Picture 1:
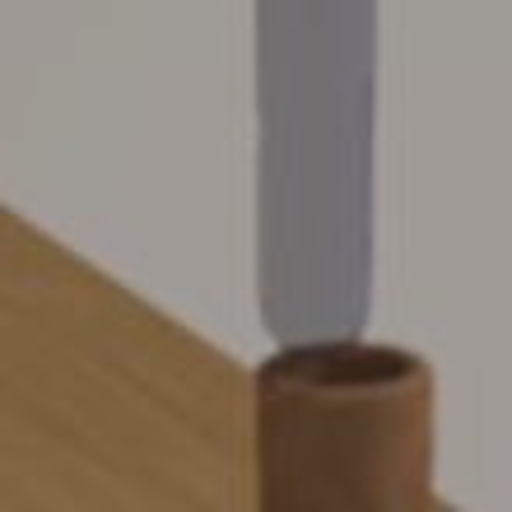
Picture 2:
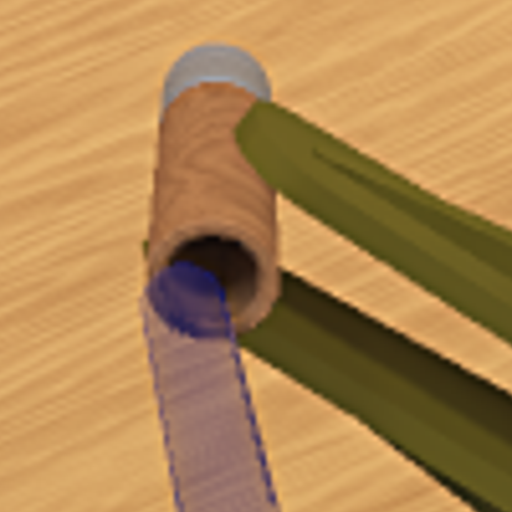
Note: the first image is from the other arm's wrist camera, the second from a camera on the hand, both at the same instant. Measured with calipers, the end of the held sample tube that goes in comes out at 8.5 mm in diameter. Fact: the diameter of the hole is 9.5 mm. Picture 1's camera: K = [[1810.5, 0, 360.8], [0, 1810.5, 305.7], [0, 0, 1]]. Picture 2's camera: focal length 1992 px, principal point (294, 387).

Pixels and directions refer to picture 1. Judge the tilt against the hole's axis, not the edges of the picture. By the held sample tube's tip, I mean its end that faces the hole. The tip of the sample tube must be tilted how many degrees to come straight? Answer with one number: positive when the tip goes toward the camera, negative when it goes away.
+8.4°
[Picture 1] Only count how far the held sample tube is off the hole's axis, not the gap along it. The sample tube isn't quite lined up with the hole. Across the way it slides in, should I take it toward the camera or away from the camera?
toward
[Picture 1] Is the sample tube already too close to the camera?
No
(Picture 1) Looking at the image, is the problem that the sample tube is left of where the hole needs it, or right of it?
It's left of it.
